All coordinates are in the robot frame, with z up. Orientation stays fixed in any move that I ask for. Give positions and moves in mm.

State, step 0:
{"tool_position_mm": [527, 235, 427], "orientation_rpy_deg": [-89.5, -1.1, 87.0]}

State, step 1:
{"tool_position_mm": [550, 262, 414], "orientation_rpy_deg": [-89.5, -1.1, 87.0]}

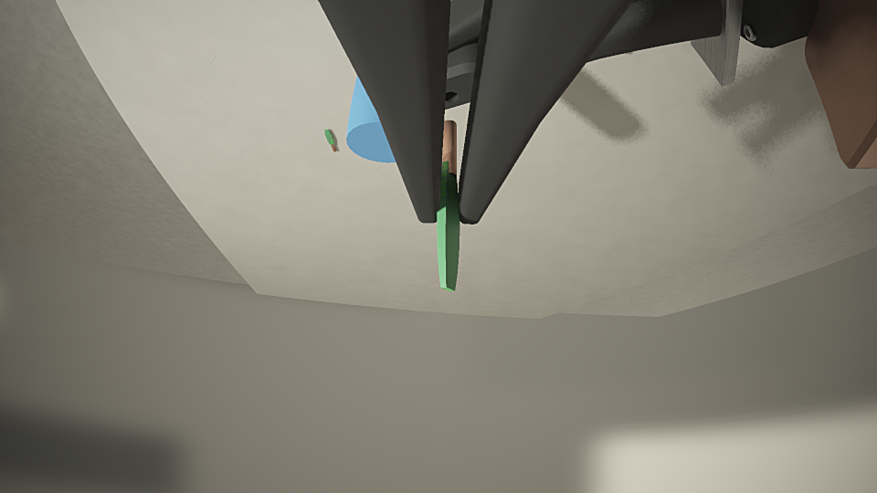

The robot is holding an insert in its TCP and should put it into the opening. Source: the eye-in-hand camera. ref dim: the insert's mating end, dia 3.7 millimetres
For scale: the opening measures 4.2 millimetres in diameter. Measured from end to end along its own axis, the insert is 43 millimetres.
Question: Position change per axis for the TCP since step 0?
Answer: [23, 27, -13]
